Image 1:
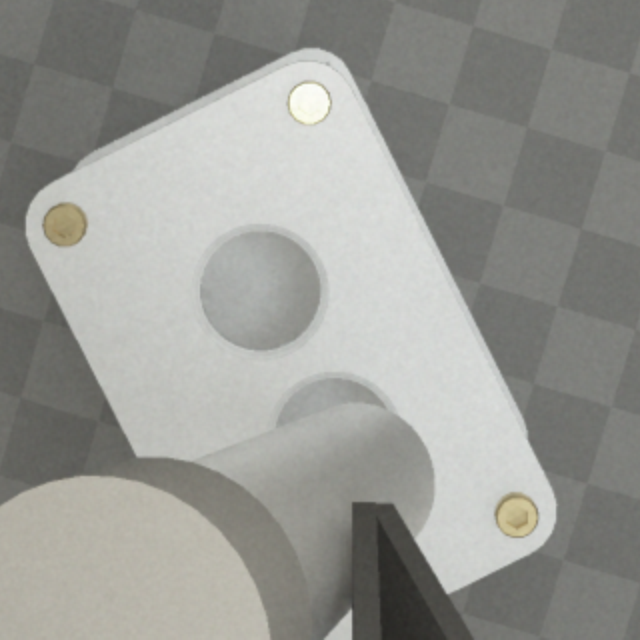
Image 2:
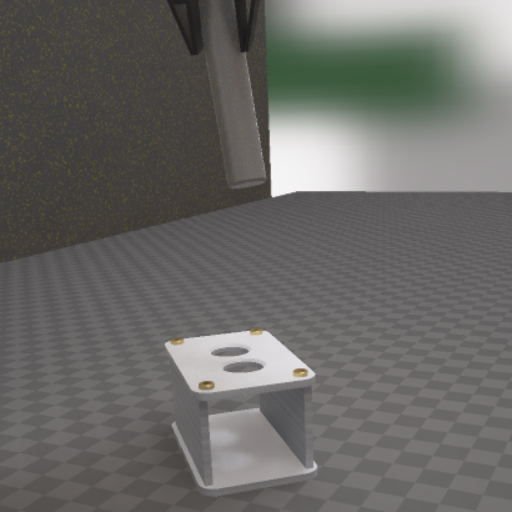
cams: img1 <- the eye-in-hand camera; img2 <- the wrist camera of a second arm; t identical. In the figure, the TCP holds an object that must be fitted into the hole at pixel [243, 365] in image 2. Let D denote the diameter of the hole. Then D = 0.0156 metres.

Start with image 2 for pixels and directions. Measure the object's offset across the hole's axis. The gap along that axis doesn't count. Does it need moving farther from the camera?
No.
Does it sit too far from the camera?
Yes.
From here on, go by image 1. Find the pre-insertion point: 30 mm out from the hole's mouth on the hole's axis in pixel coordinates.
(334, 508)
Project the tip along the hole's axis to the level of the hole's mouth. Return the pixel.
(353, 337)
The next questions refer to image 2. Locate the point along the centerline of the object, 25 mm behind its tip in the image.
(235, 116)
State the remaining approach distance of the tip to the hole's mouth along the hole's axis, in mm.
66 mm
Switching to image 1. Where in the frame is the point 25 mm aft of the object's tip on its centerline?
(310, 514)
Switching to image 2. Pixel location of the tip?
(247, 184)
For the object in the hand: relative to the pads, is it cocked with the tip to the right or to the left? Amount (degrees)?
Right, 9 degrees
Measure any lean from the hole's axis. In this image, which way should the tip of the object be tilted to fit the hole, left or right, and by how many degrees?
Left, 7 degrees
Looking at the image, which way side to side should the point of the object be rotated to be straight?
Left
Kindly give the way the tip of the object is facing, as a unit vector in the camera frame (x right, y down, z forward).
[0.17, 0.98, 0.11]
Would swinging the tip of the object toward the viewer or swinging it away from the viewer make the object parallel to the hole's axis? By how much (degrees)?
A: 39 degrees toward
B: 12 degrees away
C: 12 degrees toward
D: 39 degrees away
B
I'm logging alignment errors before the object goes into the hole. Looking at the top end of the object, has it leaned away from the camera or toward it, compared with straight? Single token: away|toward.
away
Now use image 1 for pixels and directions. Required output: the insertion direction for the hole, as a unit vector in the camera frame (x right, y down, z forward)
[0.00, -0.04, 1.00]
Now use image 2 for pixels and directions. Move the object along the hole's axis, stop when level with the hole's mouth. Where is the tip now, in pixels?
(255, 354)
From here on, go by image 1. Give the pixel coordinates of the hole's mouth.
(334, 439)
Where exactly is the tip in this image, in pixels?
(358, 482)
